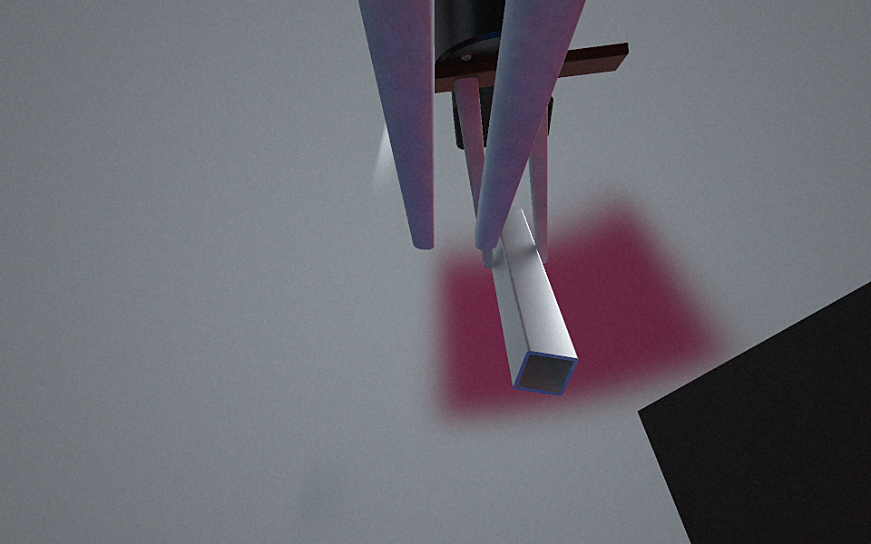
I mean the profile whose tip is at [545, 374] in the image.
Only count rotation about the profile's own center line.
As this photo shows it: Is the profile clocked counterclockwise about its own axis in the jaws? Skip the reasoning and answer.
no
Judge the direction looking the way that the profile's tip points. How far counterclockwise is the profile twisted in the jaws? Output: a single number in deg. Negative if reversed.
17.6
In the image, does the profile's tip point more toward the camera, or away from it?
toward
